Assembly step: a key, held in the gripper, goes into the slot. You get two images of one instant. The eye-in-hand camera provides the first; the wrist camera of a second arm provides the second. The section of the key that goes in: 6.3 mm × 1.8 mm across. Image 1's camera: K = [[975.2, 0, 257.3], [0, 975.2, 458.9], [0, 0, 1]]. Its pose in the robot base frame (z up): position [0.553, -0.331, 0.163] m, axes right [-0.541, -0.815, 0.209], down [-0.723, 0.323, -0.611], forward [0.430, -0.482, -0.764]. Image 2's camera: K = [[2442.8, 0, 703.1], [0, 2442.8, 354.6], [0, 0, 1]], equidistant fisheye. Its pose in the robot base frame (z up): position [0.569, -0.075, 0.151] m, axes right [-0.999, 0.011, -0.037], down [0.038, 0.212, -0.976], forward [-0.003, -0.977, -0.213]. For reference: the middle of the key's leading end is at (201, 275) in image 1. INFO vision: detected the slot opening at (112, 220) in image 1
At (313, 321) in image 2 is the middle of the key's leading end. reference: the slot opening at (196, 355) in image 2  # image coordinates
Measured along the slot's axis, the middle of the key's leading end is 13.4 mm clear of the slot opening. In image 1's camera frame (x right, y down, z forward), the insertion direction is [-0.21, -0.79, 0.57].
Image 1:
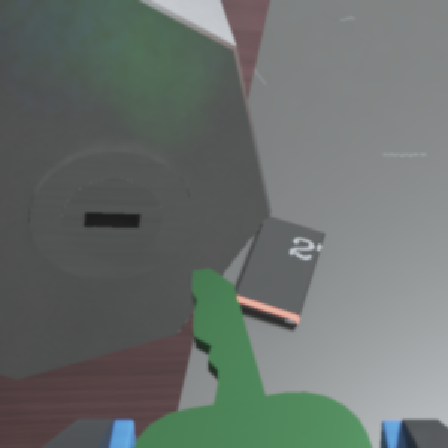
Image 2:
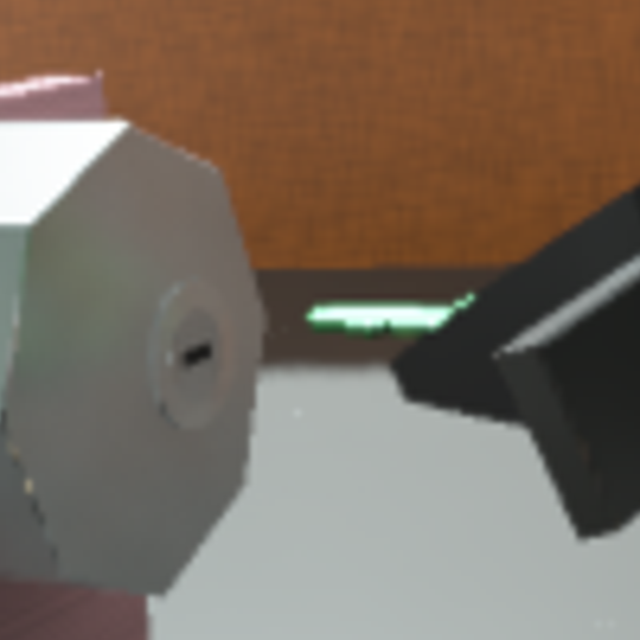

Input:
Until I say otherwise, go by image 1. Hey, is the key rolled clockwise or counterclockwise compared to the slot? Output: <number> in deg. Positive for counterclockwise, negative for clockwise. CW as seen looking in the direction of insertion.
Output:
12

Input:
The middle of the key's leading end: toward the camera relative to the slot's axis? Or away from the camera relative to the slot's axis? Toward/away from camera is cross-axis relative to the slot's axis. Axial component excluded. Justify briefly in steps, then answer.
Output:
Image 1: leading end at (201, 275), slot at (112, 220)
Image 2: leading end at (313, 321), slot at (196, 355)
Let g be the gap along the axis, d the offset away from image 1's camera, and s the offset to the right in image 1
s ≈ 8.7 mm
In image 1 it looks 7.6 mm out along the axis: 0.64 g + 0.77 d - 0.04 s = 7.6
In image 2 it looks -5.1 mm across the axis (down is positive): 0.86 d - 0.52 s = -5.1
Solving: g = 13.2 mm, d = -0.7 mm
Answer: toward

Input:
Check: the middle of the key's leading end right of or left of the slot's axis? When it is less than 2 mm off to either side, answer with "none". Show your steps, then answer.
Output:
Leading end at (201, 275), slot at (112, 220)
Gap along the axis ≈ 13.4 mm
Pushed straight in, it lands at (181, 200)
Its miss has a component of 71.9 px right
Scale that way ≈ 8.24 px/mm
Offset = 71.9 / 8.24 = 8.7 mm
Answer: right
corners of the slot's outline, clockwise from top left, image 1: (84, 211), (141, 213), (139, 228), (83, 227)
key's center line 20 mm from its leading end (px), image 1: (236, 409)
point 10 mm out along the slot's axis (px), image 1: (123, 276)
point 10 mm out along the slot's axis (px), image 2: (261, 358)
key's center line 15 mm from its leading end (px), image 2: (414, 325)
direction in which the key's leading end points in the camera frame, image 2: [-0.94, -0.04, 0.35]
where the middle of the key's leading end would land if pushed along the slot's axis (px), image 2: (226, 317)
